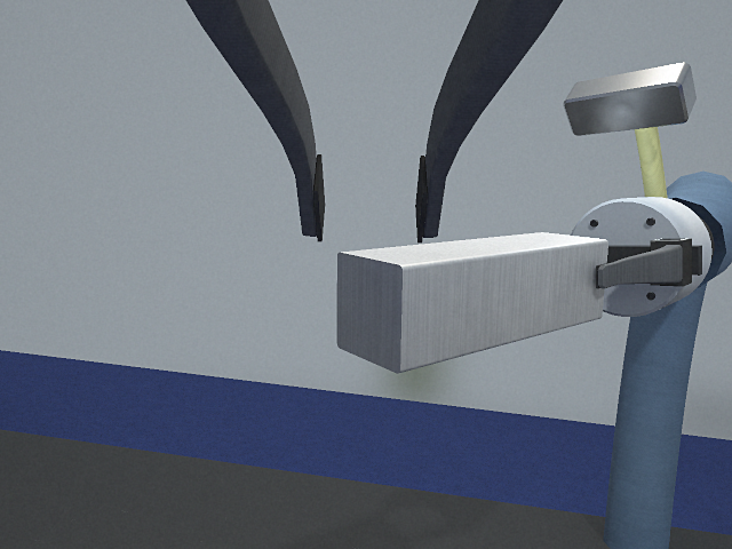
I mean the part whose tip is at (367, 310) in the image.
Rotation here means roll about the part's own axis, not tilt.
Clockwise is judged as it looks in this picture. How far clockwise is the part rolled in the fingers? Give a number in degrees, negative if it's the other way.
5.9
